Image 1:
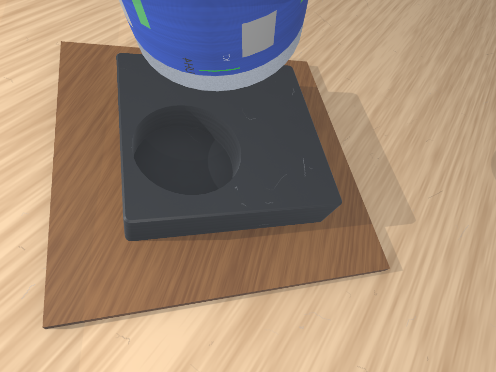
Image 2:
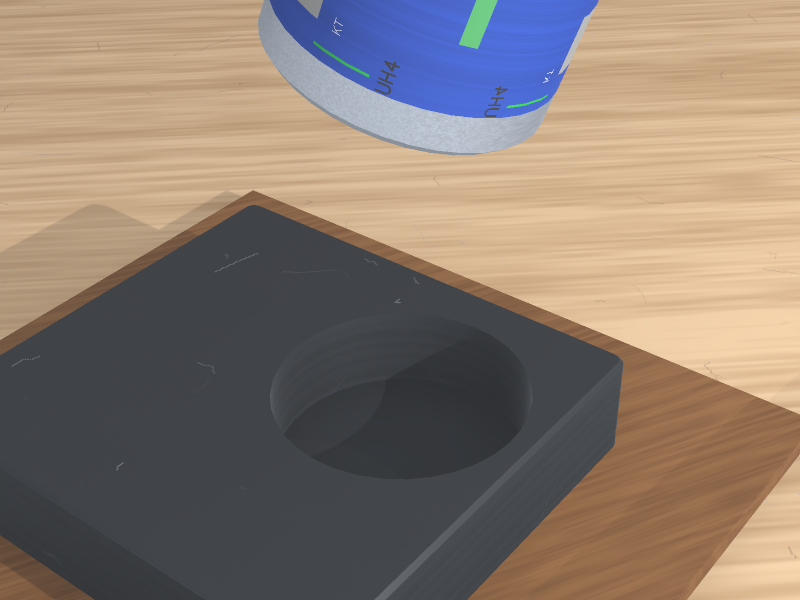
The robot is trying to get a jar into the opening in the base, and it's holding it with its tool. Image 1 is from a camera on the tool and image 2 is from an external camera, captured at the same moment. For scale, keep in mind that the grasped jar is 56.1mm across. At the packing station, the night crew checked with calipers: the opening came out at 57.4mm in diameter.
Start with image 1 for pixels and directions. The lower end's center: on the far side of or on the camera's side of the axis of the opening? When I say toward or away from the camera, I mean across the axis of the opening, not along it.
camera's side

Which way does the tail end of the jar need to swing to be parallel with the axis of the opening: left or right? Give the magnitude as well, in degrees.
right, 14.4°

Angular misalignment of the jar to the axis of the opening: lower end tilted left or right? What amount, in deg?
right, 14.4°

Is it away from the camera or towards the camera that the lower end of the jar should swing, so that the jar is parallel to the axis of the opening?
towards

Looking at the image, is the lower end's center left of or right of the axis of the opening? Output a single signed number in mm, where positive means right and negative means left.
1

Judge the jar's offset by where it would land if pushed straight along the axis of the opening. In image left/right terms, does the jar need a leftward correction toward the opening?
Yes
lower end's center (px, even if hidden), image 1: [219, 24]
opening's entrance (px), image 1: [188, 146]
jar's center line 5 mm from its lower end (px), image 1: [218, 13]
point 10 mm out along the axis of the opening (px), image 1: [191, 135]
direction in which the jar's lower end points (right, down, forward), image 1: [0.00, 0.33, 0.94]
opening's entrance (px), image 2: [401, 389]
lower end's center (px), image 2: [401, 70]
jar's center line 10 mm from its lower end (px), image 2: [418, 24]
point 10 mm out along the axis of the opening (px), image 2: [400, 353]
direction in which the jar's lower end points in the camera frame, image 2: [-0.31, 0.73, 0.61]
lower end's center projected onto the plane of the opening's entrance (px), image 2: [404, 383]
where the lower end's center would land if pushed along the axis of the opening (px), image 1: [190, 150]
